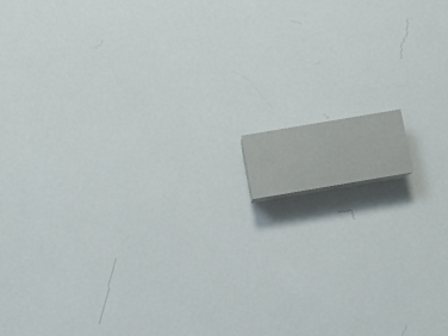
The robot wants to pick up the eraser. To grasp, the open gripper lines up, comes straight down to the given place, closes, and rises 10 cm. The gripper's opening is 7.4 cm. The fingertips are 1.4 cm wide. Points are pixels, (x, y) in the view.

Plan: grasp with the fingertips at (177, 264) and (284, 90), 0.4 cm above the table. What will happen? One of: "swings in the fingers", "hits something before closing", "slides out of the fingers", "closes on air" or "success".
slides out of the fingers
